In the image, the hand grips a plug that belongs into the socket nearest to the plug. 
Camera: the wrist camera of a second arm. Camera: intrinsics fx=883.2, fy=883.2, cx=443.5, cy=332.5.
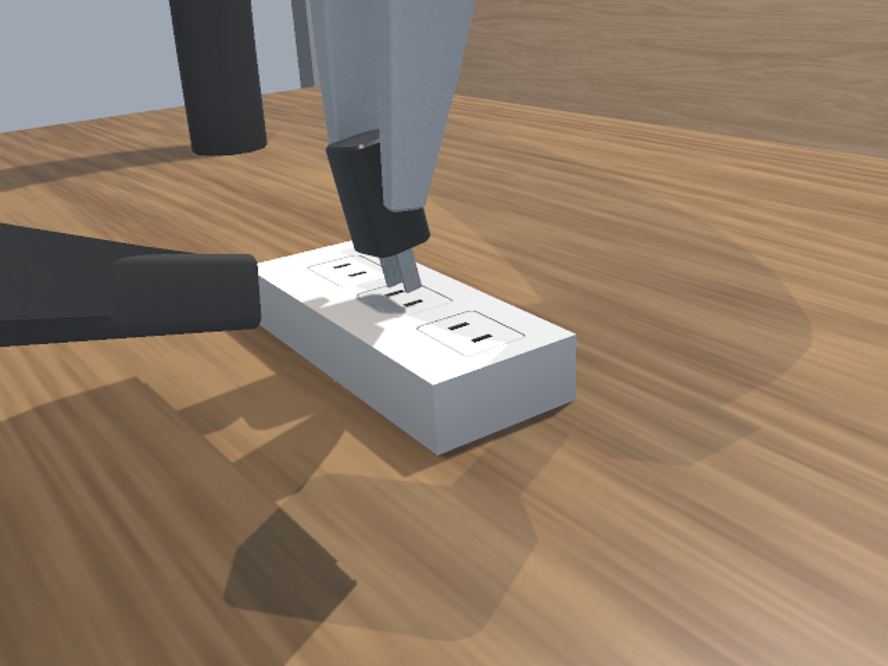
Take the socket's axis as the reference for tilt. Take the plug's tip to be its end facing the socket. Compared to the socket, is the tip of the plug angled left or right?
Right.
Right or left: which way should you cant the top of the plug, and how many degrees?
Right, 10.7 degrees
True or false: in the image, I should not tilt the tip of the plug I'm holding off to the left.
False
